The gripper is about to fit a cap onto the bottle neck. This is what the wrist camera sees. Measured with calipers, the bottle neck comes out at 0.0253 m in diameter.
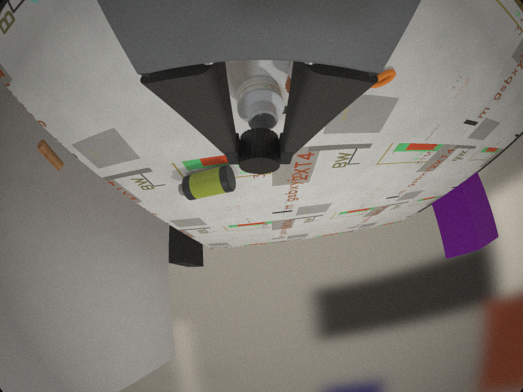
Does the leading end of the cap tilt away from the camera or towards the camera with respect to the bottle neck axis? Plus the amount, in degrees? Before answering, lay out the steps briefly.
If it were straight, the cap would be seen about 50° from end-on
It's seen about 58° from end-on
Its back end leans 58 - 50 = 8° away from the camera, so its leading end points towards the camera
So: Towards, 8 deg

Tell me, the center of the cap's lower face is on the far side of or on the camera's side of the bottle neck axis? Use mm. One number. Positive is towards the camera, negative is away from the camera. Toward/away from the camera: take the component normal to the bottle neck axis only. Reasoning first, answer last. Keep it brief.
Leading end at (259, 138), bottle neck at (263, 121)
Gap along the axis ≈ 13.2 mm
Pushed straight on, it lands at (257, 127)
Its miss has a component of 4.3 px away from the camera
Scale that way ≈ 0.8 px/mm
Offset = 4.3 / 0.8 = 5.4 mm
So: -5.4

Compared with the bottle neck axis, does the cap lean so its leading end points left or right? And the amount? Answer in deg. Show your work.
Leading end at (259, 138)
20 mm back along its center line: (259, 160)
If it were straight, that would be at (261, 158)
The difference has a component of 2.7 px left
At about 1.3 px/mm, that's 2.7 / 1.3 = 2.1 mm
Its back end leans asin(2.1 / 20) = 6° that way, so its leading end points right
So: Right, 6 deg
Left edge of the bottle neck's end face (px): (248, 123)
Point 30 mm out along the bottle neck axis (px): (267, 150)
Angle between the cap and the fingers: 90 deg
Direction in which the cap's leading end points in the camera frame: [-0.01, -0.96, 0.27]
